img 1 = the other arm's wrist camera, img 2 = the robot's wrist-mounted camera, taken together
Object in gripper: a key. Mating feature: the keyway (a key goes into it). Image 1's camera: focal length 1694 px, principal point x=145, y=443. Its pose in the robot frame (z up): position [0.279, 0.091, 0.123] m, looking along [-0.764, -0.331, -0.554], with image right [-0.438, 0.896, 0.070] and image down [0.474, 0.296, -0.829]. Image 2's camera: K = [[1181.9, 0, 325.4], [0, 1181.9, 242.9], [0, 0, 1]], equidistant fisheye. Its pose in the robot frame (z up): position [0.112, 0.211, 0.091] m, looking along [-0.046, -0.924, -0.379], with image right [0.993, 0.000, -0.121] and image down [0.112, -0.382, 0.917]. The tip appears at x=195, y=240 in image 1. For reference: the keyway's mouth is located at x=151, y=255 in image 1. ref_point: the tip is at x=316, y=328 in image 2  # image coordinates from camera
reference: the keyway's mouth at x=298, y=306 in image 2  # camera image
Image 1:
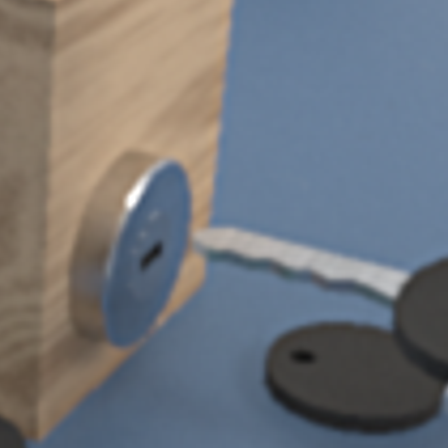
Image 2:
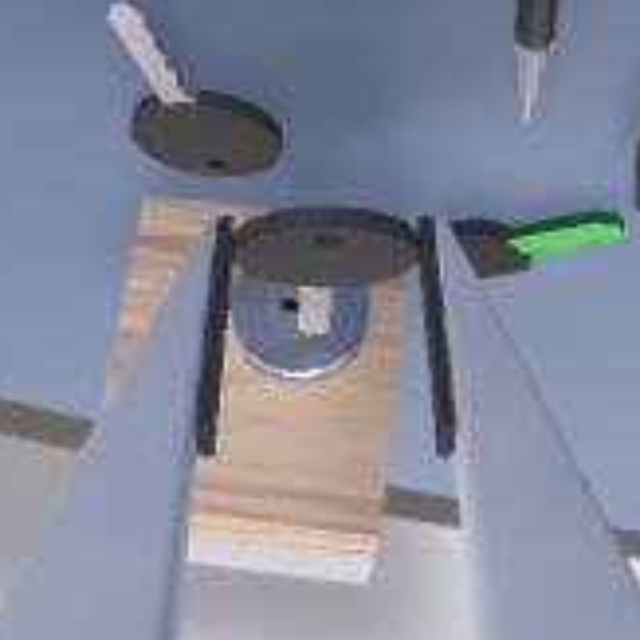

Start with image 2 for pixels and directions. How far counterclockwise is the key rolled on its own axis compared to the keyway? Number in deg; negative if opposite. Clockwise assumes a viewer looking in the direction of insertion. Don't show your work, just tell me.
7
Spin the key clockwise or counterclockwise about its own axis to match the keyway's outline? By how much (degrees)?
7 degrees clockwise
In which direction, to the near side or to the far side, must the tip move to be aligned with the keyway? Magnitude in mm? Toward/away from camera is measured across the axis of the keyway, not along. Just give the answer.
6.8 mm to the far side
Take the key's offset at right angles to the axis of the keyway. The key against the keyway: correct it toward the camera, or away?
away
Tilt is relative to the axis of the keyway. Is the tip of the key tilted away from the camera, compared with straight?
Yes
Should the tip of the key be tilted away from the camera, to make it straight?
No
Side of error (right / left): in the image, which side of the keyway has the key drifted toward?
Right
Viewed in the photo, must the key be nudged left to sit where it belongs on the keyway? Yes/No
Yes
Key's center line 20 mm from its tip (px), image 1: x=342, y=278
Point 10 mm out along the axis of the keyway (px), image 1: x=220, y=275
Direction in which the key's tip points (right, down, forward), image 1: [-0.88, -0.28, 0.39]
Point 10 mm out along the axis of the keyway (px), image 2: x=297, y=287
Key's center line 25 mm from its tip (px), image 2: x=321, y=283
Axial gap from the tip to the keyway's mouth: 7.6 mm
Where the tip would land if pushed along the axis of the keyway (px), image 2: x=316, y=341
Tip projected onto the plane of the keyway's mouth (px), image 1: x=141, y=224
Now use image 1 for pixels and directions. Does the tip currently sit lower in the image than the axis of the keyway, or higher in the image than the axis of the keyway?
Higher
